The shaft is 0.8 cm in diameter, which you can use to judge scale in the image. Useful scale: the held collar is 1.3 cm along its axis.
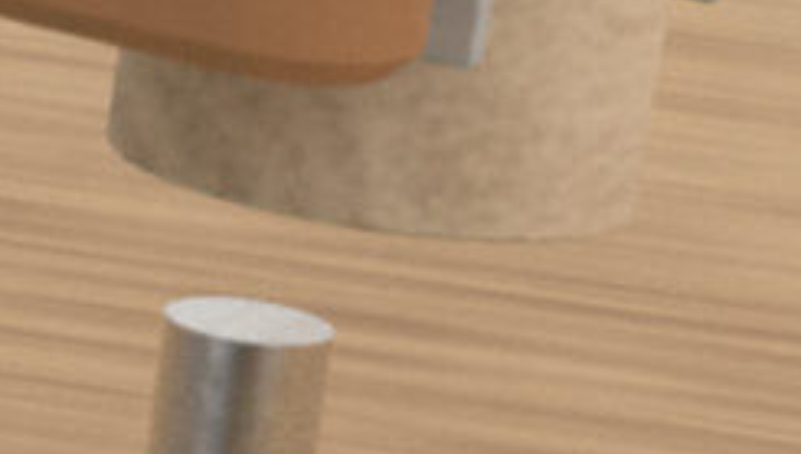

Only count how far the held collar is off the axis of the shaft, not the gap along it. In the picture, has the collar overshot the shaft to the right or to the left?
It has overshot to the right.
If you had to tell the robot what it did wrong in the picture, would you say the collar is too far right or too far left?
I'd say it's too far right.
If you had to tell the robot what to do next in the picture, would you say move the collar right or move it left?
I'd say move it left.
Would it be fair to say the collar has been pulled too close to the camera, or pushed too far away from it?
pulled
